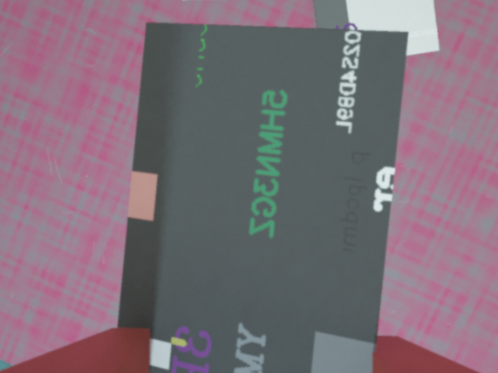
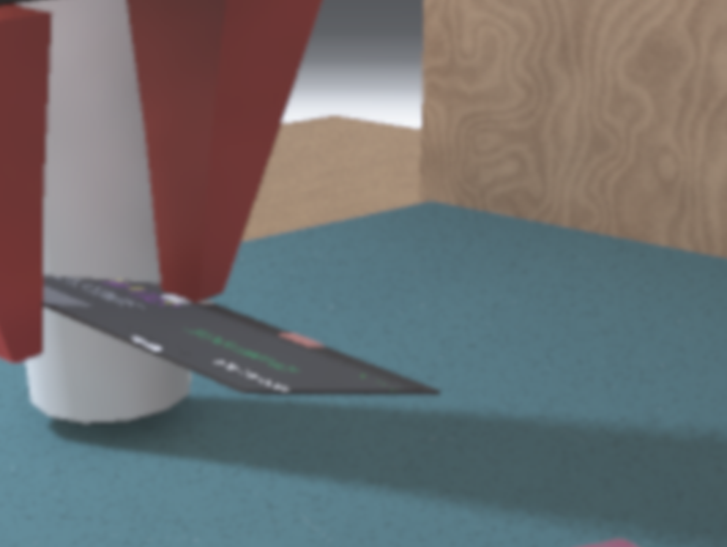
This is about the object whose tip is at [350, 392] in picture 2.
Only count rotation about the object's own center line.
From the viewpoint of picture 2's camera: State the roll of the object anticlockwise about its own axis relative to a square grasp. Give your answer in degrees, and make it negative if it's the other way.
-16
